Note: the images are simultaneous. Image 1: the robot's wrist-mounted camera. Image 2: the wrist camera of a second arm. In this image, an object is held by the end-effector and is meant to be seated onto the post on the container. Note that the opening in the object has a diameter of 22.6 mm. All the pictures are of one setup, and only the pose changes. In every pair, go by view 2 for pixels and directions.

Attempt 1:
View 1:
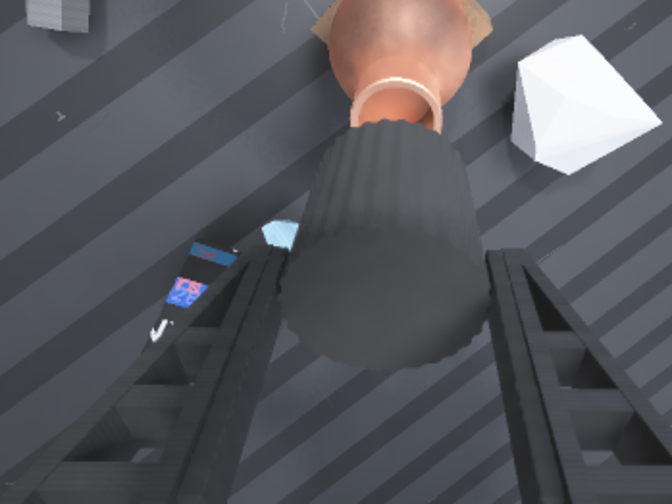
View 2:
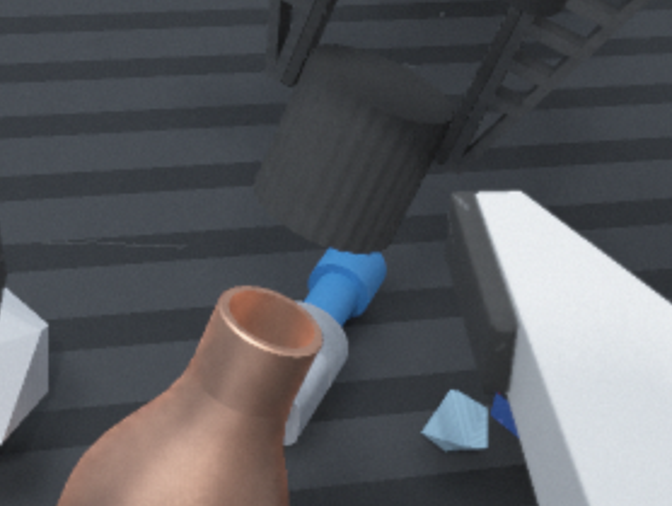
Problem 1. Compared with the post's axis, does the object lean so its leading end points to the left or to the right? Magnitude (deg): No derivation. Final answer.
0 degrees
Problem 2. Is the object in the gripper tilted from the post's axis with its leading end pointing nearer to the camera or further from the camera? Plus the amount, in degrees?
0 degrees
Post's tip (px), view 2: (272, 318)
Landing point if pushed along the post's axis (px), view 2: (272, 318)

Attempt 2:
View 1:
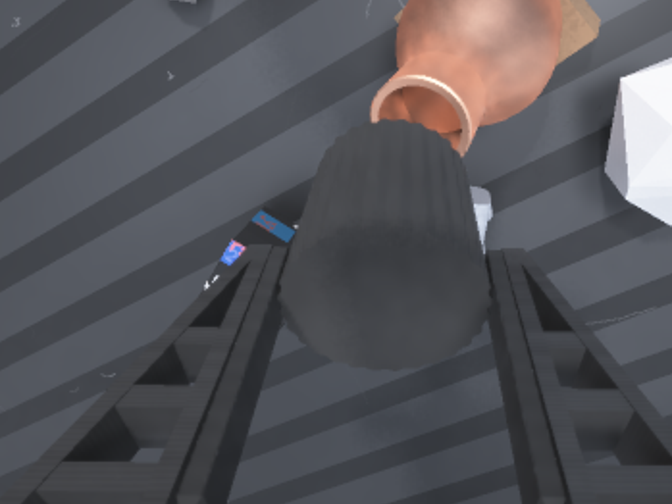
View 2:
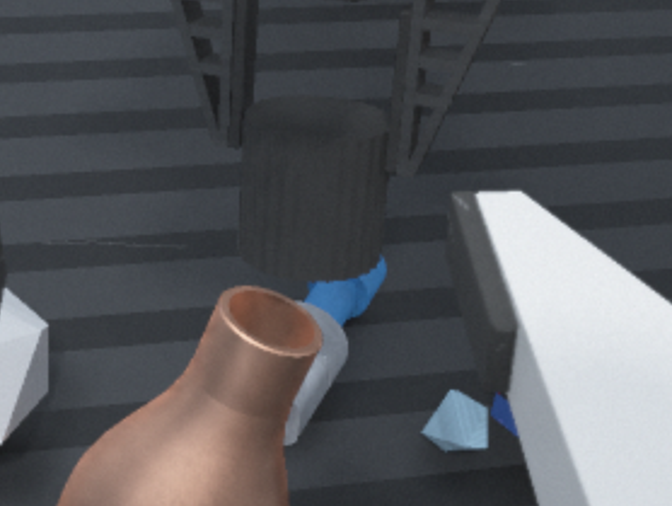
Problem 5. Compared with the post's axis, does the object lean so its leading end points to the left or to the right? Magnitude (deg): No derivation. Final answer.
19 degrees right
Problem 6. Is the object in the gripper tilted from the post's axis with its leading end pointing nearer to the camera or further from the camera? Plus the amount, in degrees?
1 degree nearer
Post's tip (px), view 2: (272, 318)
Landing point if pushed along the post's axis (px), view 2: (281, 308)

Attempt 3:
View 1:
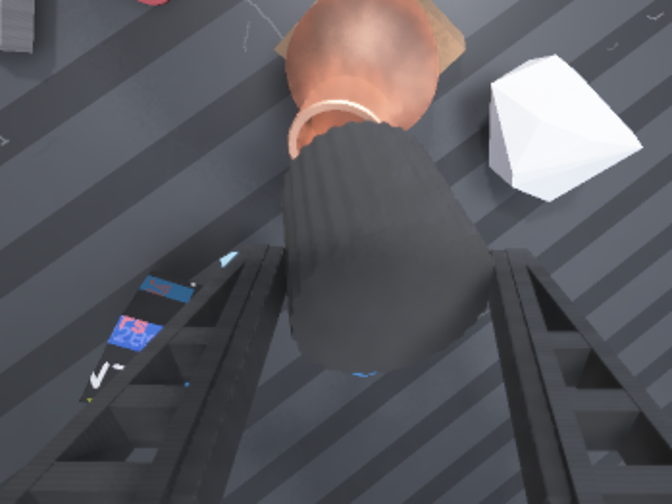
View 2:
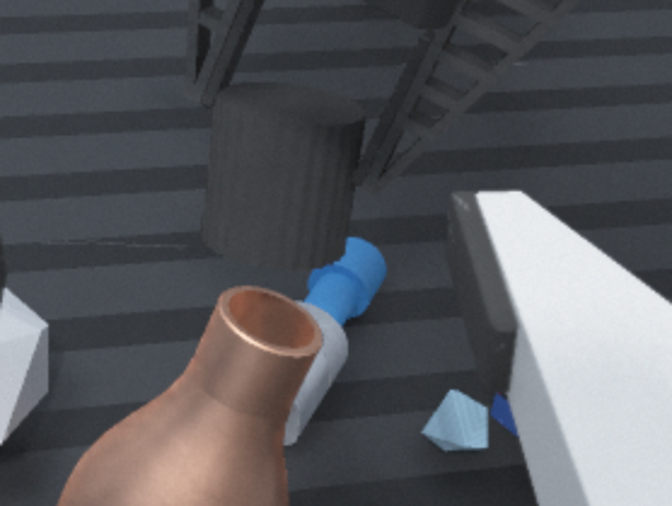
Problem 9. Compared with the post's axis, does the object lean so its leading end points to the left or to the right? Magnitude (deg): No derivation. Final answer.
16 degrees right
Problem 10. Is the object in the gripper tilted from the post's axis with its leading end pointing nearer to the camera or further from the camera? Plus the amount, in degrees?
4 degrees nearer
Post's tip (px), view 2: (272, 318)
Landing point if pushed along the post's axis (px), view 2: (244, 303)

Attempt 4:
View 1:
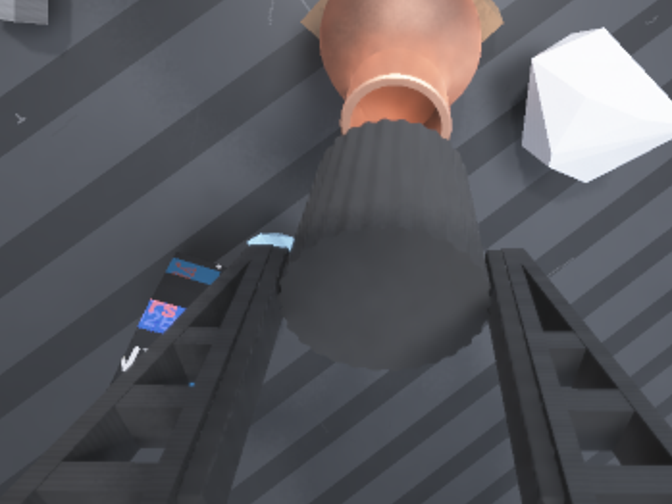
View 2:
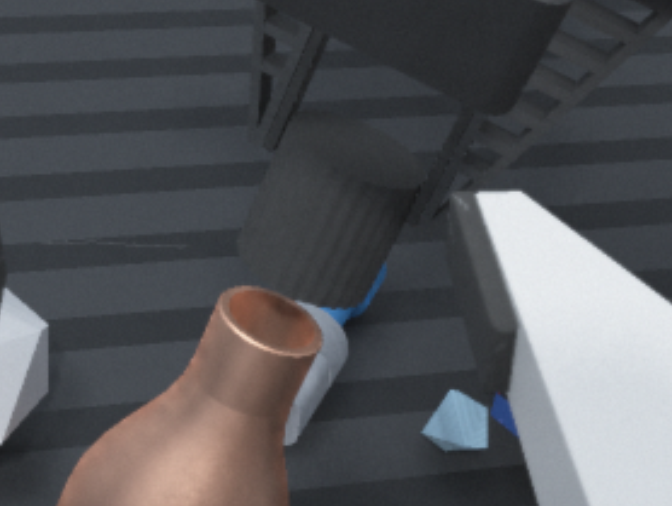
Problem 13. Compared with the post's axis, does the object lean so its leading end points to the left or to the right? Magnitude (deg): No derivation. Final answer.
0 degrees
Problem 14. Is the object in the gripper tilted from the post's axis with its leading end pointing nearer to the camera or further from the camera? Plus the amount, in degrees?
0 degrees
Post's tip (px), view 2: (272, 318)
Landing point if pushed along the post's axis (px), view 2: (283, 305)

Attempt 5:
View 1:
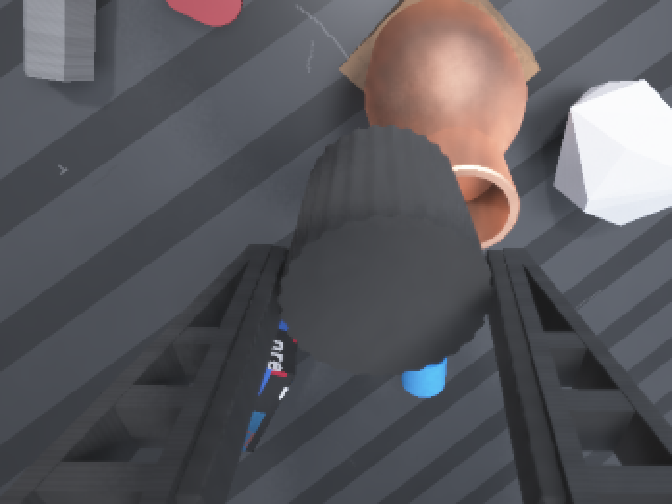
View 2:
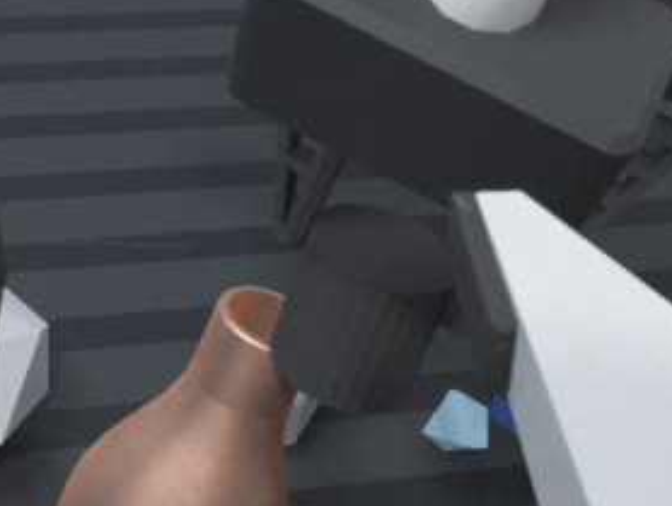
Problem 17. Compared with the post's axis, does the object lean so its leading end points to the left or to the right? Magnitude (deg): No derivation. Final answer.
5 degrees right
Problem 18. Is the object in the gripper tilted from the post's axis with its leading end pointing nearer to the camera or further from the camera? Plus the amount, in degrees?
5 degrees further
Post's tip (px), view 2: (272, 318)
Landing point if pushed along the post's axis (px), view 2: (336, 371)
